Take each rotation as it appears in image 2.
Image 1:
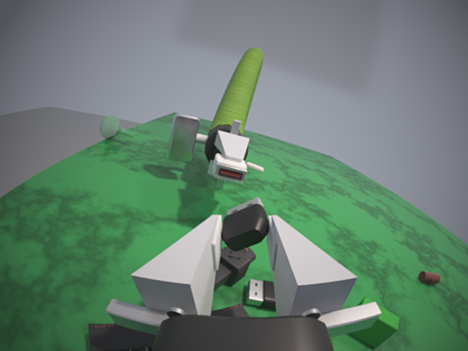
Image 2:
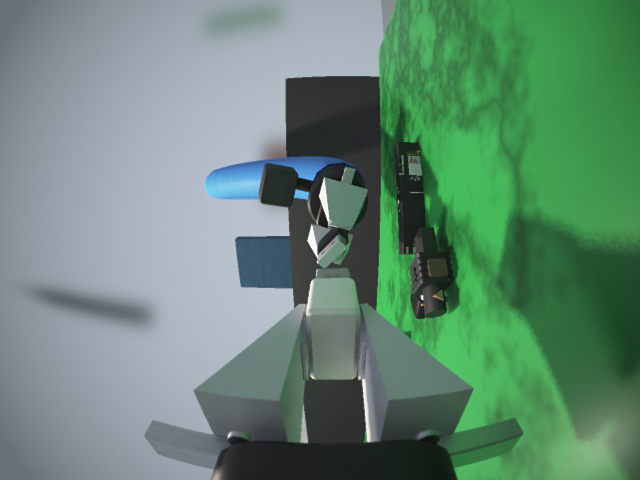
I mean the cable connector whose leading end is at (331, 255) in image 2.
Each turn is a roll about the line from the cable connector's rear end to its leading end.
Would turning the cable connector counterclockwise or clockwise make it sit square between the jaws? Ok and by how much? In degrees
26.6 degrees counterclockwise
